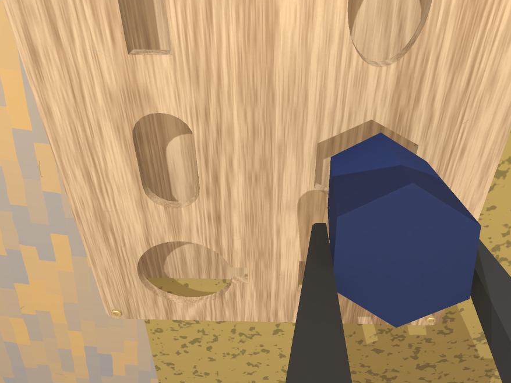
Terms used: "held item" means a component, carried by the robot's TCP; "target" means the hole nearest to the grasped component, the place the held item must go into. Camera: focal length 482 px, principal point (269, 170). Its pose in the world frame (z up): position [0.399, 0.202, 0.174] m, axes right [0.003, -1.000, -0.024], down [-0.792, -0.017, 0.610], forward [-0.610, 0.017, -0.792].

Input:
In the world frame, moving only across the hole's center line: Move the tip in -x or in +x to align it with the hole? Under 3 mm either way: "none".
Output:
none
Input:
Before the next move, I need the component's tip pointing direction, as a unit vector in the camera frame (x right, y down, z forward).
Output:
[0.10, -0.27, 0.96]
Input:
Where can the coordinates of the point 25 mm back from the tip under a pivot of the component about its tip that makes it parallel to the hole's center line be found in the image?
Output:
(388, 235)
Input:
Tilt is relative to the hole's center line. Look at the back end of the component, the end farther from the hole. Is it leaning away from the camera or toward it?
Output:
Toward it
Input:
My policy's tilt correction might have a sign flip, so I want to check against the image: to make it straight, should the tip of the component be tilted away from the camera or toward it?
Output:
The tip should be tilted toward the camera.
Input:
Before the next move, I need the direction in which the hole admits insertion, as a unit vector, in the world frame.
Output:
[0.00, 0.00, -1.00]
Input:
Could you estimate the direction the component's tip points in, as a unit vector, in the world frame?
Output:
[-0.37, -0.07, -0.93]
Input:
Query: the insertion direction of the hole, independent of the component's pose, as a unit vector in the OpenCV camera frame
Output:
[0.02, -0.61, 0.79]
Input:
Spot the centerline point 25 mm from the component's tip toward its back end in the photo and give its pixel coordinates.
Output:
(385, 209)
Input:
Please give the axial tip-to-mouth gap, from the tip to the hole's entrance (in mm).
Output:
9.9
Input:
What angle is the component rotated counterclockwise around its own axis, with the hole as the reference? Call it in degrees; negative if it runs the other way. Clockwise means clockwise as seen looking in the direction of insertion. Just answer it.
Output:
0.0
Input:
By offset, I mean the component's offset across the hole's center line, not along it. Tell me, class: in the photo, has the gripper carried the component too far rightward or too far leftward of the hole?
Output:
It has carried it too far rightward.
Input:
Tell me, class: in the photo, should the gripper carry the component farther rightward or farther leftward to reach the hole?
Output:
It should carry it farther leftward.
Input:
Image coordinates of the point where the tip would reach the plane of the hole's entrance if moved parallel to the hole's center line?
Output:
(371, 168)
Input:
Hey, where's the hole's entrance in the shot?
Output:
(364, 167)
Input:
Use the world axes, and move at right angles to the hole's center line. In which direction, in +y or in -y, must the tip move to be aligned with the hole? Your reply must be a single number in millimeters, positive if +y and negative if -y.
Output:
+2.9
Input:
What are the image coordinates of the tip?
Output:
(376, 185)
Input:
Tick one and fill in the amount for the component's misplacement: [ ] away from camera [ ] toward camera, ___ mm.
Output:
Away from camera, 1.2 mm
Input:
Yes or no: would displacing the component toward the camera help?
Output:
Yes
